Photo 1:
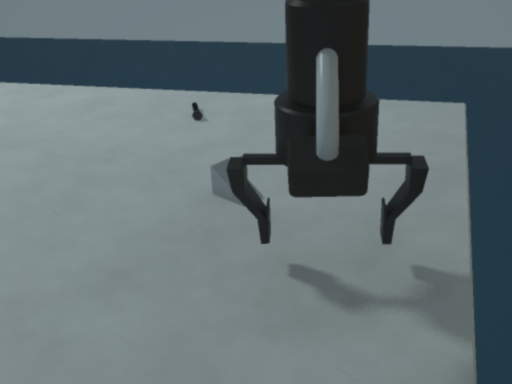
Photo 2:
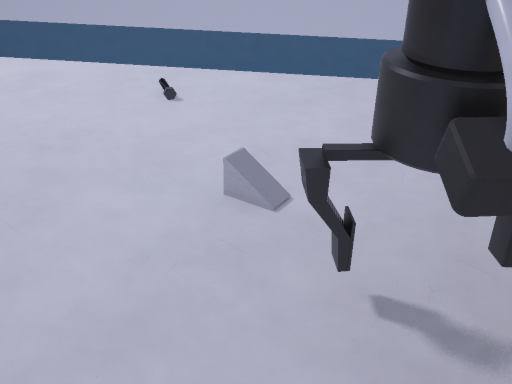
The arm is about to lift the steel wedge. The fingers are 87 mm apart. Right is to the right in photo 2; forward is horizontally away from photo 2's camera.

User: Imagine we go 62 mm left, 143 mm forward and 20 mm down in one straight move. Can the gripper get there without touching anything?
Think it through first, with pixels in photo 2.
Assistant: Path of the gripper's tip: (421, 259) to (296, 176)
Height above the table: 22 mm to 3 mm
After 100 mm, a finger hits the steel wedge at (261, 195).
Answer: No.
